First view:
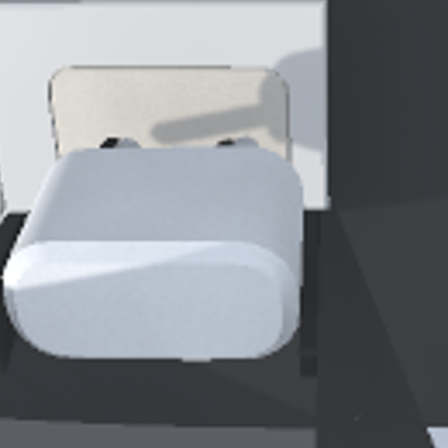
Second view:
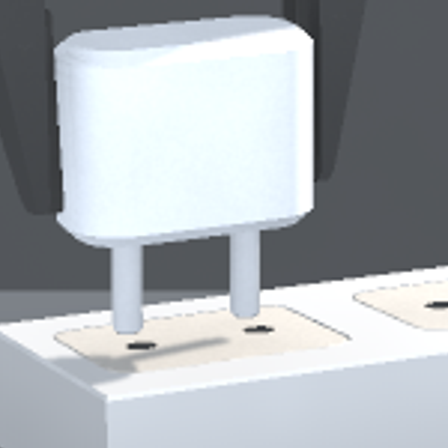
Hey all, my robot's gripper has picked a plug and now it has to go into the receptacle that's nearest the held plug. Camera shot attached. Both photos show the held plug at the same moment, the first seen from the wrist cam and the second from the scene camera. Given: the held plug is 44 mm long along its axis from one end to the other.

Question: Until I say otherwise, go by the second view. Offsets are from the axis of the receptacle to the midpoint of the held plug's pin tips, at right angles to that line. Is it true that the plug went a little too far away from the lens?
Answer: No

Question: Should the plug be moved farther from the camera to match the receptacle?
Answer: Yes

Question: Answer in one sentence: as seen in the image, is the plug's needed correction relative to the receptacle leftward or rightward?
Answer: Its needed correction is rightward.

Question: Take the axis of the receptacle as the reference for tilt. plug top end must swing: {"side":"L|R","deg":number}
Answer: {"side":"L","deg":2}

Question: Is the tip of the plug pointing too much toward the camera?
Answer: No

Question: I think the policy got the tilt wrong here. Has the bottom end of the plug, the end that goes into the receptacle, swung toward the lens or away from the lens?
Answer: away

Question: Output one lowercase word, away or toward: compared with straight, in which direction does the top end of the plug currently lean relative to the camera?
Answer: toward
